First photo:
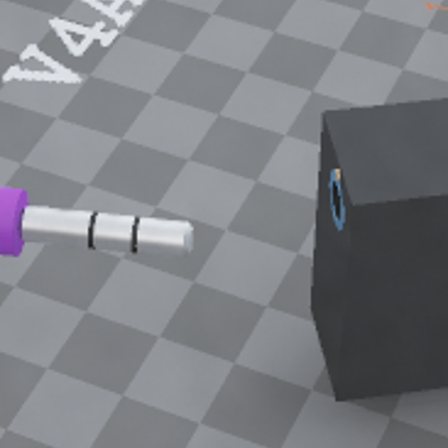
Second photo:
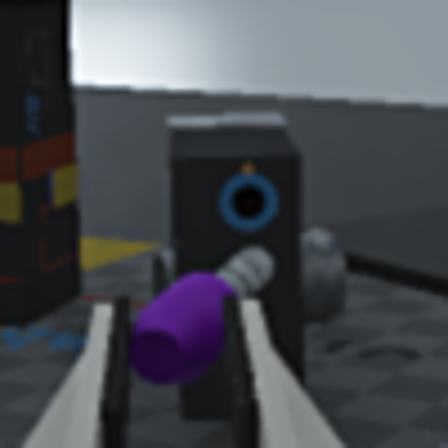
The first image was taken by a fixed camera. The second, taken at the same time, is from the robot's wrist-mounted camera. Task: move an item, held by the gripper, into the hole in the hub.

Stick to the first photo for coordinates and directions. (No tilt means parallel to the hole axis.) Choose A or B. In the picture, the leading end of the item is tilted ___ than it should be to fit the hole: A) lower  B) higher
A
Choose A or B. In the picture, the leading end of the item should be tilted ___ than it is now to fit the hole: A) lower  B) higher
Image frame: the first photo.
B
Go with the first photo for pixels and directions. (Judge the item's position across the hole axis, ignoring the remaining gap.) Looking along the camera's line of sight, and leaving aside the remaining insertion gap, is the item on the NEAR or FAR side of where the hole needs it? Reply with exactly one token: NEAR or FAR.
FAR
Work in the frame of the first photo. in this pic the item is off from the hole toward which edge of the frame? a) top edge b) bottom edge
b
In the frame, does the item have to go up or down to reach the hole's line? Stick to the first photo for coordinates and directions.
It has to go up in the frame.
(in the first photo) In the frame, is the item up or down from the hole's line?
It's down from the line in the frame.
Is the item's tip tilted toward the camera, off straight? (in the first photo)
Yes.
